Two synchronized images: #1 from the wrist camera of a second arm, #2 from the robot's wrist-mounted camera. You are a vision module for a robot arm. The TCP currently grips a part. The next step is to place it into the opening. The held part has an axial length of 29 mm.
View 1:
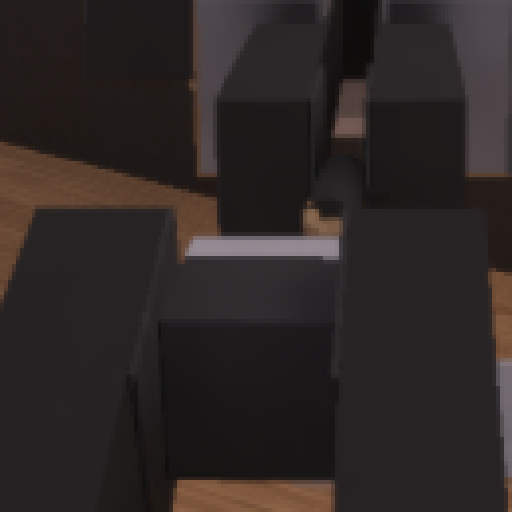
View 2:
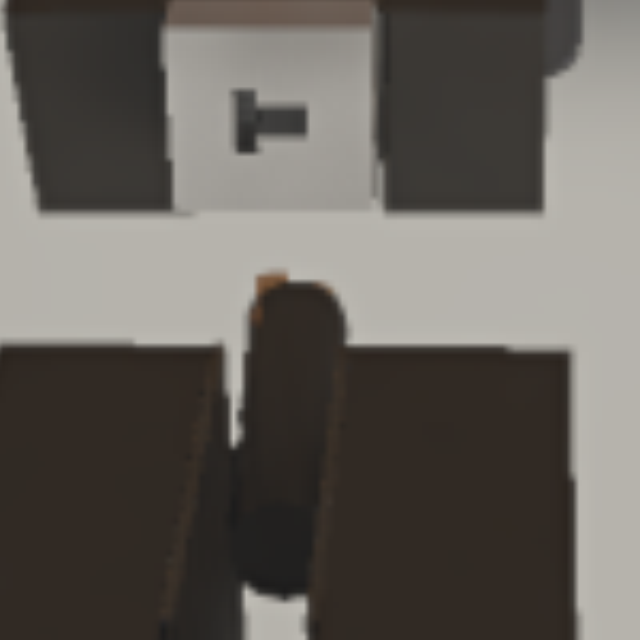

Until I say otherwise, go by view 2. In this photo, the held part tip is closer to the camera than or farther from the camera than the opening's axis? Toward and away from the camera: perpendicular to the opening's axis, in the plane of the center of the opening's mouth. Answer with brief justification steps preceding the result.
Leading end at (299, 292), opening at (269, 122)
Gap along the axis ≈ 25.2 mm
Pushed straight in, it lands at (323, 119)
Its miss has a component of 11.7 px closer to the camera
Scale that way ≈ 11.72 px/mm
Offset = 11.7 / 11.72 = 1.0 mm
Final answer: Closer

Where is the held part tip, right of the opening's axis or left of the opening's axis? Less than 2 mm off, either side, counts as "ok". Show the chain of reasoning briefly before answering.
Leading end at (299, 292), opening at (269, 122)
Gap along the axis ≈ 25.2 mm
Pushed straight in, it lands at (323, 119)
Its miss has a component of 52.7 px right
Scale that way ≈ 13.2 px/mm
Offset = 52.7 / 13.2 = 4.0 mm
Final answer: Right

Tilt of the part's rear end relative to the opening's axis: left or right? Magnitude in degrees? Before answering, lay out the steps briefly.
Leading end at (299, 292)
20 mm back along its center line: (288, 464)
If it were straight, that would be at (276, 465)
The difference has a component of 12.0 px right
At about 16.65 px/mm, that's 12.0 / 16.65 = 0.7 mm
Its rear end leans asin(0.7 / 20) = 2° that way, so its leading end points left
Final answer: 2° right
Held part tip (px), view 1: (324, 240)
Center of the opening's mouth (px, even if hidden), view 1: (271, 311)
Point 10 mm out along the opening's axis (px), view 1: (279, 279)
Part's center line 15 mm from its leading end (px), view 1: (335, 206)
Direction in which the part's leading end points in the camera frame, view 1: [-0.01, 0.23, -0.97]
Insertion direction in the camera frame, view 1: [0.03, 0.23, -0.97]
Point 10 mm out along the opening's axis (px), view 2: (258, 186)
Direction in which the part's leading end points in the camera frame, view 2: [-0.06, -0.50, 0.86]
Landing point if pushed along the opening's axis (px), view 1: (311, 314)

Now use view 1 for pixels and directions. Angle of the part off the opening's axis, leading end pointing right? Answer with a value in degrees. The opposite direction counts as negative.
-2

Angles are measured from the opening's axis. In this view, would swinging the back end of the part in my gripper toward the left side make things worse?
No
